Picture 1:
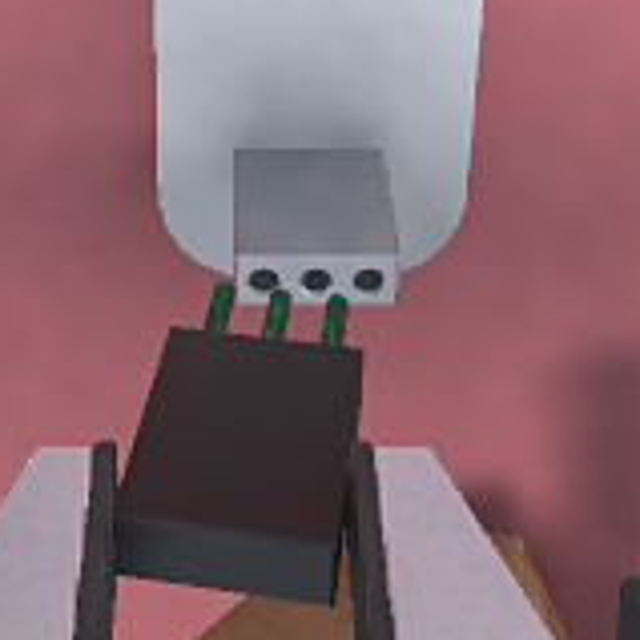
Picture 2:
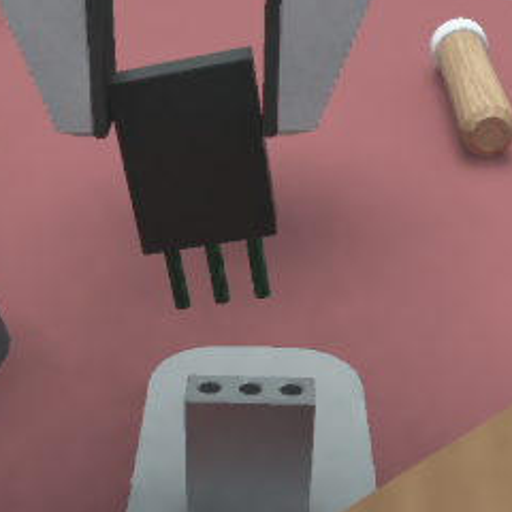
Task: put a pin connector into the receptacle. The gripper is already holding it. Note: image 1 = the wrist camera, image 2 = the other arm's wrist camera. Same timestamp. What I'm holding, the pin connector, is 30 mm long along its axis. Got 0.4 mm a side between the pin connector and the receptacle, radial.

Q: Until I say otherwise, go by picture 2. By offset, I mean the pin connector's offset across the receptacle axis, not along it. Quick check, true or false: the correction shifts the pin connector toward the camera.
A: True
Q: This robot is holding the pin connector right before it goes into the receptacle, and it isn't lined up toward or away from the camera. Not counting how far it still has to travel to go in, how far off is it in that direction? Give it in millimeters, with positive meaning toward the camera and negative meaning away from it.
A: -6.1 mm
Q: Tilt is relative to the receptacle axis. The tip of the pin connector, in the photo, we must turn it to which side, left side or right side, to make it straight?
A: left
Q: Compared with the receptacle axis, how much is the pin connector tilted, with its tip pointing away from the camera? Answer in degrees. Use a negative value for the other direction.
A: -2
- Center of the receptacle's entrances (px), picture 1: (316, 282)
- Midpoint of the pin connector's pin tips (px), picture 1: (281, 297)
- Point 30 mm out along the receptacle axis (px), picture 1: (335, 537)
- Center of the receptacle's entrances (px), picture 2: (250, 387)
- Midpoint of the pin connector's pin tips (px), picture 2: (222, 300)
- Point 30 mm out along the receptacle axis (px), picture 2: (255, 158)
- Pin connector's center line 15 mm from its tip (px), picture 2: (201, 188)
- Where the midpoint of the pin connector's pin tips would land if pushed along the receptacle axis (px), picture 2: (222, 361)
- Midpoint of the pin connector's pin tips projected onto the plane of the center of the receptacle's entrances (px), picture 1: (278, 232)
